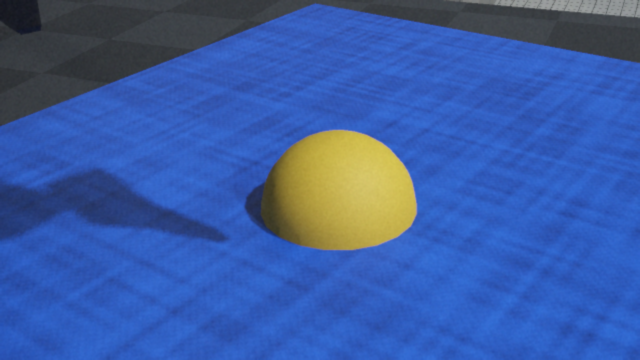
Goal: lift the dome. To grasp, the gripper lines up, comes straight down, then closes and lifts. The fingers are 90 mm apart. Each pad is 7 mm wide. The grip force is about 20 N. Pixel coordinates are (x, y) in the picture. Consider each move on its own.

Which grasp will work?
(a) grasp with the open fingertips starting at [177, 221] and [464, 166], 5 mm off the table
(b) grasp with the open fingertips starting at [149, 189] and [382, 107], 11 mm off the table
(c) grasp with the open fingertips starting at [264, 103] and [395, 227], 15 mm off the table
(a)
